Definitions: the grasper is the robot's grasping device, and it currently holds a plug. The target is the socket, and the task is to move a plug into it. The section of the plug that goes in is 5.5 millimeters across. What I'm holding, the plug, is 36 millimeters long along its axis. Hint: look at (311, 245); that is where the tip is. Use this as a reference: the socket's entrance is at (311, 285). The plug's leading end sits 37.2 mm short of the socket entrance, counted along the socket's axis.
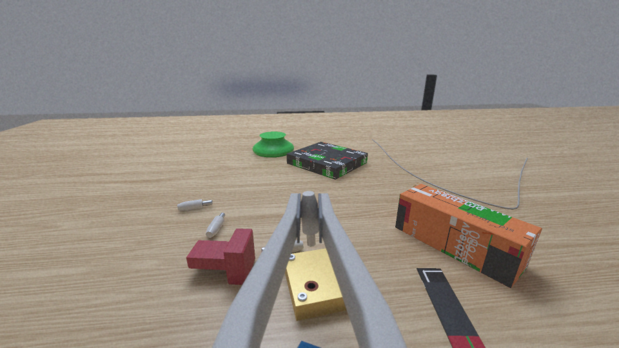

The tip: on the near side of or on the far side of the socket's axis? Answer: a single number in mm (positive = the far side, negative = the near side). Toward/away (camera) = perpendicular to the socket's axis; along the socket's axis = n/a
-3
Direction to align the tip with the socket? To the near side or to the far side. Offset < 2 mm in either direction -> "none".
far side
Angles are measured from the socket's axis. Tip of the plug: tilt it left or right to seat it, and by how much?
Left by 3°
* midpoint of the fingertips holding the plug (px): (309, 204)
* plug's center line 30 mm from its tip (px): (309, 203)
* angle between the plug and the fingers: 91°
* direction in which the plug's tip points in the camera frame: [0.05, 0.93, 0.38]
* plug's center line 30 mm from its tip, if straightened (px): (311, 203)
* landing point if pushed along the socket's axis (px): (311, 289)
